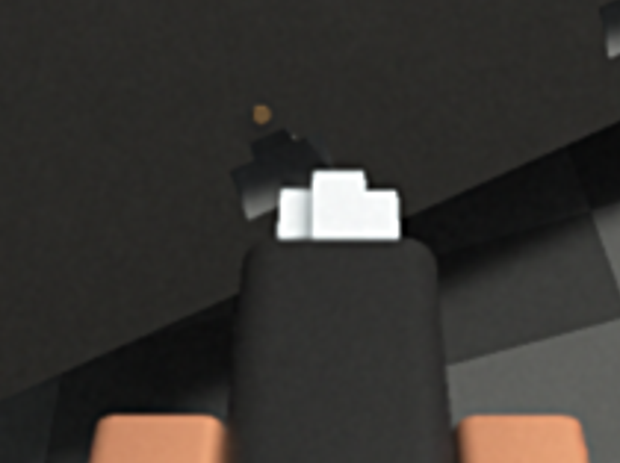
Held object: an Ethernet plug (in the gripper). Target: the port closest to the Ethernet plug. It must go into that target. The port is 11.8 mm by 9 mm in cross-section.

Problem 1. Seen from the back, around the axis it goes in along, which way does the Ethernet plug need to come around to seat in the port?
Counterclockwise
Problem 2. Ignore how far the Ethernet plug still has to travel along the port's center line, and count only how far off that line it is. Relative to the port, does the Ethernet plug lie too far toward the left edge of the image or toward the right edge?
It lies too far toward the left edge.
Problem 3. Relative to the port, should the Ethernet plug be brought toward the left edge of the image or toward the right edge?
It should be brought toward the right edge.
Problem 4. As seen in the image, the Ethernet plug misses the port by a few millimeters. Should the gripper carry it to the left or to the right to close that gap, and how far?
To the right, 0.8 mm
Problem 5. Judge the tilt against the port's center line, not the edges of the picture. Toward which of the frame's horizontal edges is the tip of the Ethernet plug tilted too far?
Toward the top edge
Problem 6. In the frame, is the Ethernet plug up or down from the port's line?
It's up from the line in the frame.
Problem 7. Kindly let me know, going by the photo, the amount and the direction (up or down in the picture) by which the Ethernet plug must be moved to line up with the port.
Down, 5.2 mm
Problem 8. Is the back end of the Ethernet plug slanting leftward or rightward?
It slants leftward.
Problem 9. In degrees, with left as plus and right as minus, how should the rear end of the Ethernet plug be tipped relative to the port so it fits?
-17.6°
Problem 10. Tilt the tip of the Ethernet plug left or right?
Left
